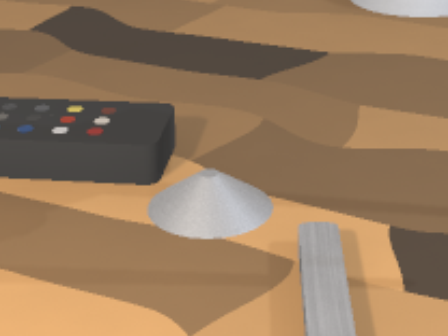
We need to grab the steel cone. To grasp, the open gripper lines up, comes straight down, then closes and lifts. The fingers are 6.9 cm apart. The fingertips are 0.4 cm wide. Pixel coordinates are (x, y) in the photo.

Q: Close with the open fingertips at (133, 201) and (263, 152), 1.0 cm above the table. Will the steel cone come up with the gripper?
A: No
